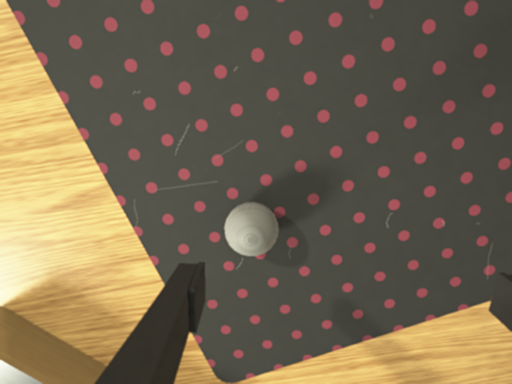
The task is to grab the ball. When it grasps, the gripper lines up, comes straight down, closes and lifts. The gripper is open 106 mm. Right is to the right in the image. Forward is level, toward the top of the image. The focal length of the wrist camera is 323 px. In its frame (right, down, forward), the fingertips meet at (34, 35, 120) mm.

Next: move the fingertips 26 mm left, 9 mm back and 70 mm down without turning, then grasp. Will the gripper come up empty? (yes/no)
no

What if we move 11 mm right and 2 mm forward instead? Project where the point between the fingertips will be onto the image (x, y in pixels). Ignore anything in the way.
(377, 282)

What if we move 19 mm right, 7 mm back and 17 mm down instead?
(381, 278)
